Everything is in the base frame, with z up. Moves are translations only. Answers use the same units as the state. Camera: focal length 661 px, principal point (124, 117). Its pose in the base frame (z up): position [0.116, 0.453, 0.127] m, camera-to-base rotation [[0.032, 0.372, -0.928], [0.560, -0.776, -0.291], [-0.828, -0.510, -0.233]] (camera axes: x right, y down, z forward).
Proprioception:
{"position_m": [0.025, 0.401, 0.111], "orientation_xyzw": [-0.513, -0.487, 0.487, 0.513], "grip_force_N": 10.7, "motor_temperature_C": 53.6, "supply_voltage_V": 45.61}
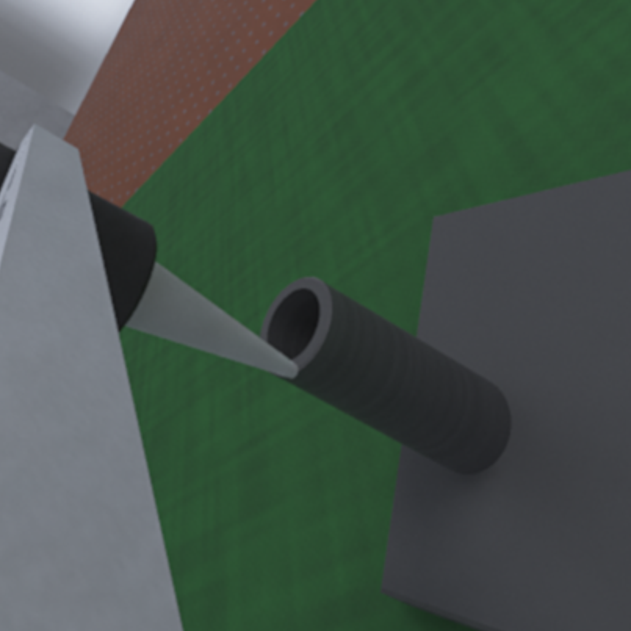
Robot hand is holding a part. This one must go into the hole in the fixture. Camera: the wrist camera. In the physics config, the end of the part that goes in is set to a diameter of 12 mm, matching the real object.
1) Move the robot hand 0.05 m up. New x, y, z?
[0.025, 0.401, 0.161]
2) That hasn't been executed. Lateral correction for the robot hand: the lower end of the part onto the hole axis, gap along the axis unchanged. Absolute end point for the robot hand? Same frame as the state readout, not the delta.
[0.008, 0.400, 0.111]
